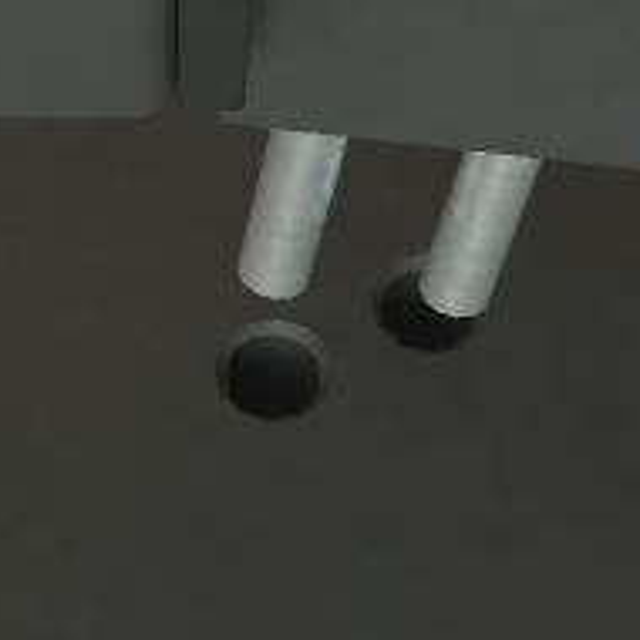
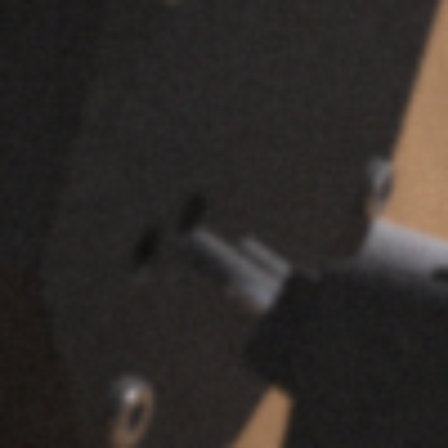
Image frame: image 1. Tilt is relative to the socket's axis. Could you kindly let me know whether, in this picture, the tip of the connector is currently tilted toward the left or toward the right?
The tip is tilted toward the left.
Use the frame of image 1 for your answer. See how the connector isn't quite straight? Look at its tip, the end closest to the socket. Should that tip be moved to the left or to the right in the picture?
Right
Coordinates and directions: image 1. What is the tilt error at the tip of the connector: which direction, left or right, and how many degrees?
Left, 6.0°
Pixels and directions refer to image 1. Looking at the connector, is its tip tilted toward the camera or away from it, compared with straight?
toward
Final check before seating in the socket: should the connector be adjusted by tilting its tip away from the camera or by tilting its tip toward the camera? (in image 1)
It should be adjusted by tilting its tip 13.8° away from the camera.
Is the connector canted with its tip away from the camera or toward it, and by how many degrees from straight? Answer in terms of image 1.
Tip toward the camera, 13.8°
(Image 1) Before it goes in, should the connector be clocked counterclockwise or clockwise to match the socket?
counterclockwise
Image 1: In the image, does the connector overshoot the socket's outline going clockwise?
Yes.
